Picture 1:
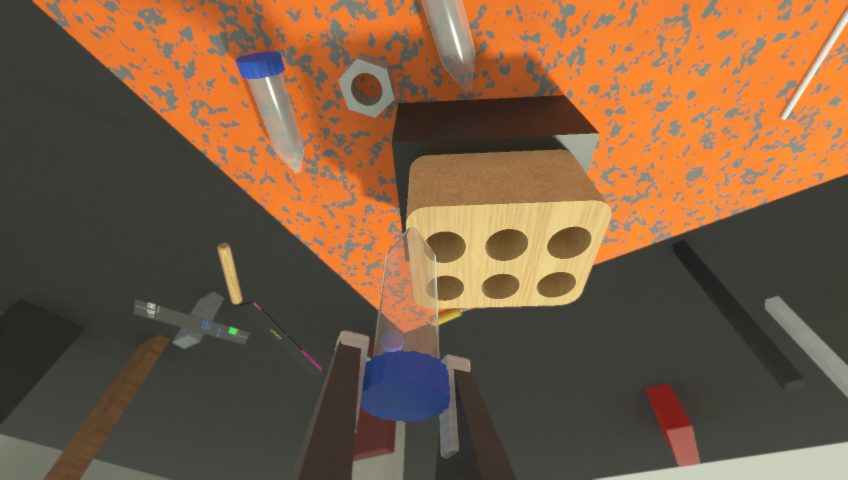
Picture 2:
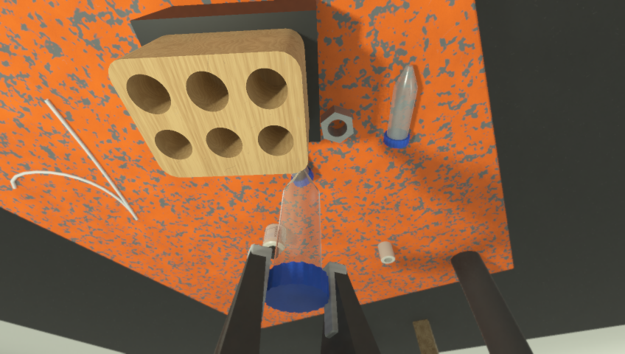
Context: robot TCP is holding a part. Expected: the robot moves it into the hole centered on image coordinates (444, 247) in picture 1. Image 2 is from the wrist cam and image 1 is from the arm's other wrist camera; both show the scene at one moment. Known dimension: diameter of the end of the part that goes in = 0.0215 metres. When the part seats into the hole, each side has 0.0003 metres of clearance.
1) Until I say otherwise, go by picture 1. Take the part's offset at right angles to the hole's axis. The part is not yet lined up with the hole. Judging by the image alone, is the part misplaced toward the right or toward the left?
Toward the left
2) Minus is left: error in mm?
-16 mm
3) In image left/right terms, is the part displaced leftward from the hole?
Yes
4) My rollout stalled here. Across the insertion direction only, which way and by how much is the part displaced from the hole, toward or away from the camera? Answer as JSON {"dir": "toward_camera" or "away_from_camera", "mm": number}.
{"dir": "toward_camera", "mm": 19}
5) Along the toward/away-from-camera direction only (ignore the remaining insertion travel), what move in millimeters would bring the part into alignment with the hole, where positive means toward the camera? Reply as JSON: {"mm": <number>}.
{"mm": -19}
